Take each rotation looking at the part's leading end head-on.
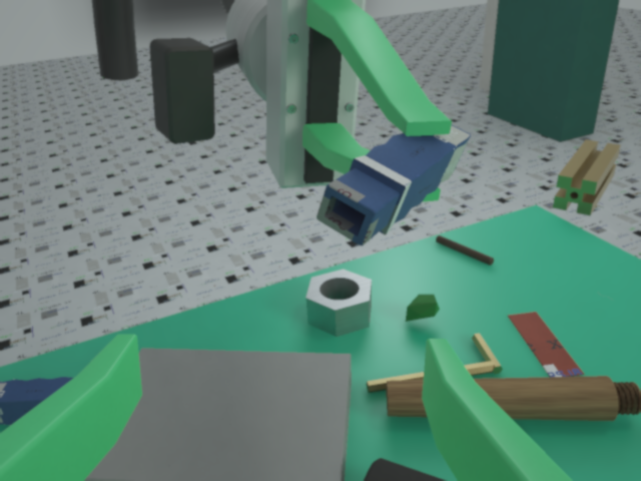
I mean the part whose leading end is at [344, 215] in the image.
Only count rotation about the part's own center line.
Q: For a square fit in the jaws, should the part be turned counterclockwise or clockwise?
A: counterclockwise

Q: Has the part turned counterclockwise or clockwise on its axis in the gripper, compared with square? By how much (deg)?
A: clockwise, 14.6°
